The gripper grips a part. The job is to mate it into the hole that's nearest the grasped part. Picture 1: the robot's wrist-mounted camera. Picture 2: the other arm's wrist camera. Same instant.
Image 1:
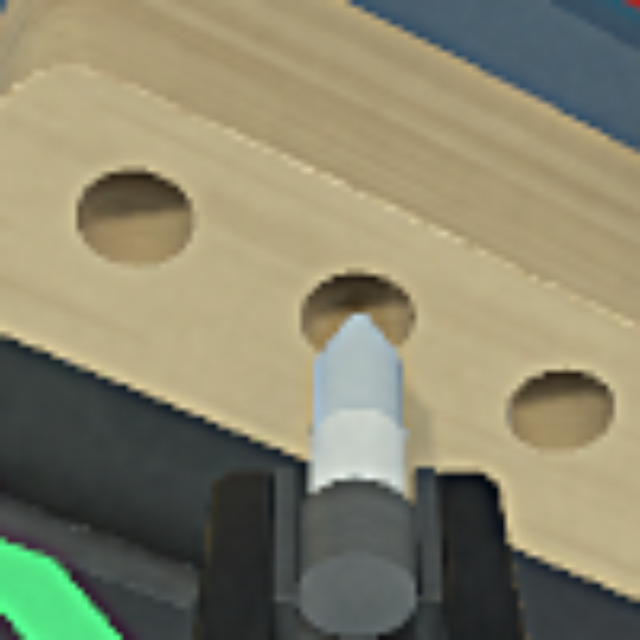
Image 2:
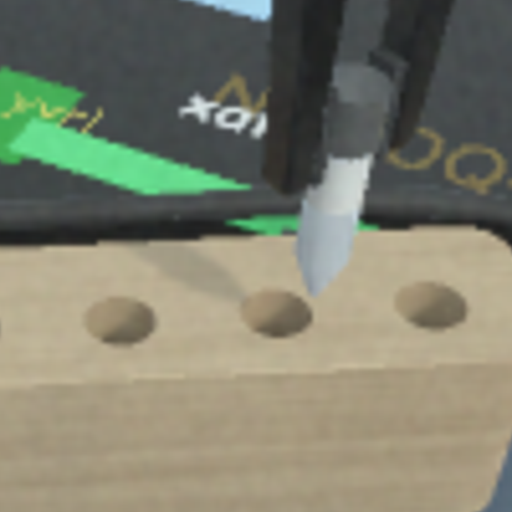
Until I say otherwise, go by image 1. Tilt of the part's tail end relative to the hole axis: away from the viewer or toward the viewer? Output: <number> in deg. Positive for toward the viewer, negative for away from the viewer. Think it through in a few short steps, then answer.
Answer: If it were straight, the part would be seen about 39° from end-on
It's seen about 39° from end-on
Its tail end leans 39 - 39 = 0°
=> 0
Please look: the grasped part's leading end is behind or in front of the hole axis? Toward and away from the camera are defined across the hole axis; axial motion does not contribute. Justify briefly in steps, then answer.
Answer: Image 1: tip at (359, 320), hole at (357, 318)
Image 2: tip at (314, 291), hole at (275, 313)
Let g be the gap along the axis, d the offset away from image 1's camera, and s the offset to the right in image 1
s ≈ 0.2 mm
In image 1 it looks 0.2 mm out along the axis: 0.62 g + 0.78 d = 0.2
In image 2 it looks 5.4 mm across the axis (right is positive): -0.73 d - 0.68 s = 5.4
Solving: g = 9.9 mm, d = -7.6 mm
=> in front
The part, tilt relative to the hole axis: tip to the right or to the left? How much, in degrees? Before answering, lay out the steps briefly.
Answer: Tip at (359, 320)
30 mm back along its center line: (357, 537)
If it were straight, that would be at (362, 537)
The difference has a component of 5.3 px to the left
At about 11.55 px/mm, that's 5.3 / 11.55 = 0.5 mm
Its tail end leans asin(0.5 / 30) = 1° that way, so its tip points to the right
=> 1 deg right
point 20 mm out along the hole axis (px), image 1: (359, 447)
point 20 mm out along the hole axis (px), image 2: (292, 214)
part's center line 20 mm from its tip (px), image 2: (335, 185)
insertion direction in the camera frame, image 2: [0.02, 0.64, 0.77]
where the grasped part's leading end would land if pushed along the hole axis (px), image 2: (305, 338)
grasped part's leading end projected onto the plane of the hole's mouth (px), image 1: (358, 261)
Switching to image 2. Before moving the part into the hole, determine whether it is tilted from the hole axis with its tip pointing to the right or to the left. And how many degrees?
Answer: 1 deg left
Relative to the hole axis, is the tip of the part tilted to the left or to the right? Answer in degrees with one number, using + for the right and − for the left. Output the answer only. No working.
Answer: -1
